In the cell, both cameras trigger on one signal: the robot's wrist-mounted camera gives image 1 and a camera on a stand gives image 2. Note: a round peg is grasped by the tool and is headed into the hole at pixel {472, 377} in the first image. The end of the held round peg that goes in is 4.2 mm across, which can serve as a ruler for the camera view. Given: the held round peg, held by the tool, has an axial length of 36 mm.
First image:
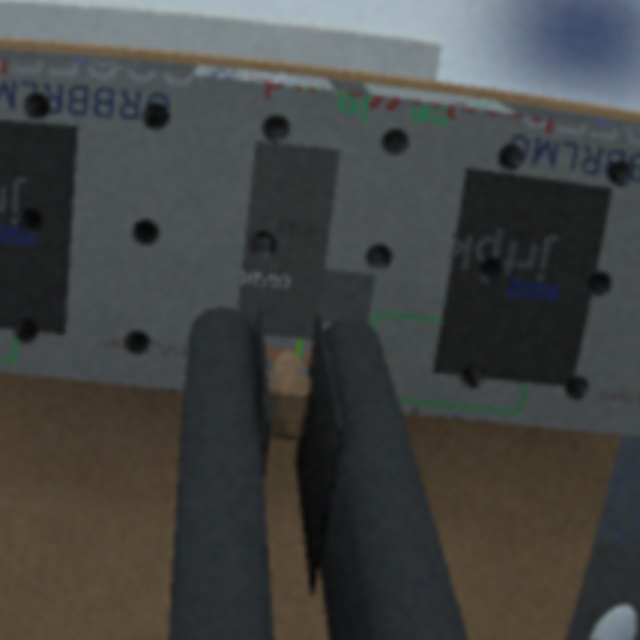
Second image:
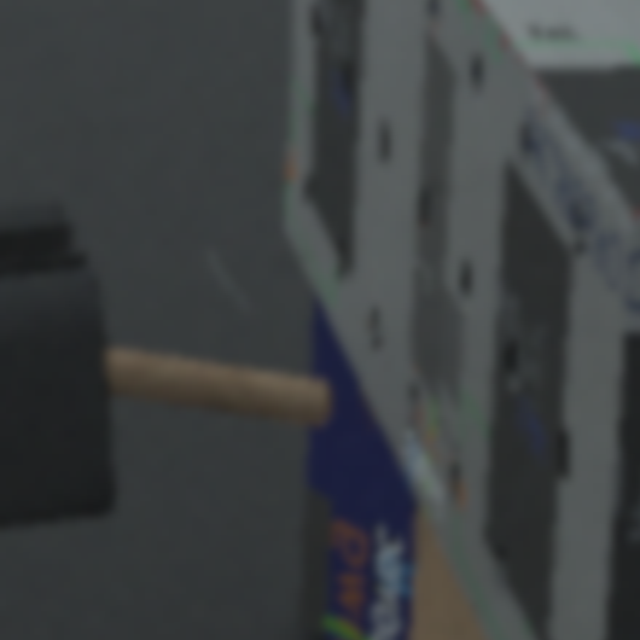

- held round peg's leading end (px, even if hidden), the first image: x=288, y=363
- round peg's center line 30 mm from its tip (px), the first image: x=282, y=404
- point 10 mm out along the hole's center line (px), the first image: x=483, y=399
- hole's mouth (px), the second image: x=500, y=573
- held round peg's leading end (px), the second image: x=328, y=405
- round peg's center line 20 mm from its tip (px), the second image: x=119, y=372
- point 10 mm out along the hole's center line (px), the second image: x=388, y=577
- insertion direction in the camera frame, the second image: [0.99, -0.02, 0.16]
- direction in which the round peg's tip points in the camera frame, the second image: [0.98, 0.16, 0.14]
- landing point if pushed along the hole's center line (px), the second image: x=427, y=403
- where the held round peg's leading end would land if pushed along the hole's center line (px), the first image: x=287, y=343
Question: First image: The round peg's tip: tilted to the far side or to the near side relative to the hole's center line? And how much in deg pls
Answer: far side, 10°
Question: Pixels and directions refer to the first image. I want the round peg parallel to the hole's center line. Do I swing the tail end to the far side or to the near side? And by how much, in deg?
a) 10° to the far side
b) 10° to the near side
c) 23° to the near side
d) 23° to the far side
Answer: a
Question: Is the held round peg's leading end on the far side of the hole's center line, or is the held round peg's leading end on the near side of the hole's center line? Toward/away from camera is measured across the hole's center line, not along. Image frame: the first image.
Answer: near side
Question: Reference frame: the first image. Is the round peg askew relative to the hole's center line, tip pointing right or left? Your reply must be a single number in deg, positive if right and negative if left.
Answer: 0
